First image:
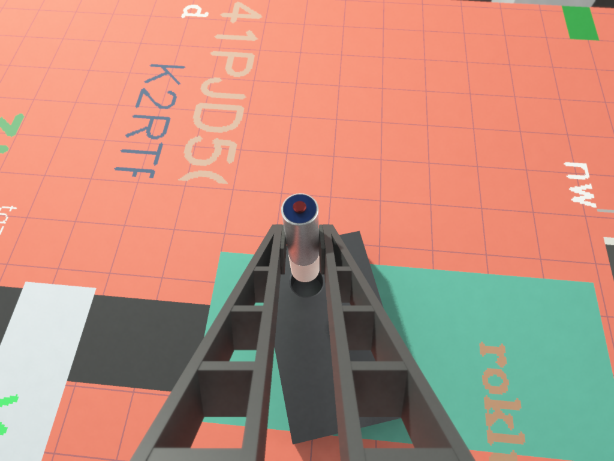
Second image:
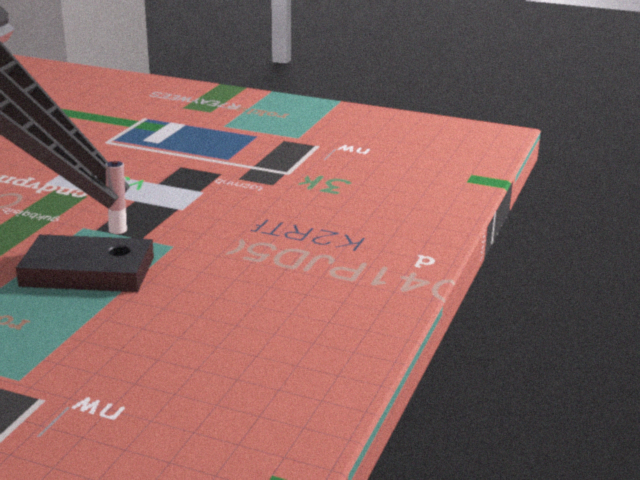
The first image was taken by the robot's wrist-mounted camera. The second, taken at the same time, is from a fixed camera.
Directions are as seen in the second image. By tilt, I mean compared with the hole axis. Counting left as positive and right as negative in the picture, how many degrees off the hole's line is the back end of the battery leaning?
-2°
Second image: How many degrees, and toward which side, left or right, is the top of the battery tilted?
2 degrees, right
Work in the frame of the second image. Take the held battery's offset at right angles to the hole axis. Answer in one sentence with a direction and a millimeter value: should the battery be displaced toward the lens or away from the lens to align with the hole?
It should be displaced 0.6 mm toward the lens.
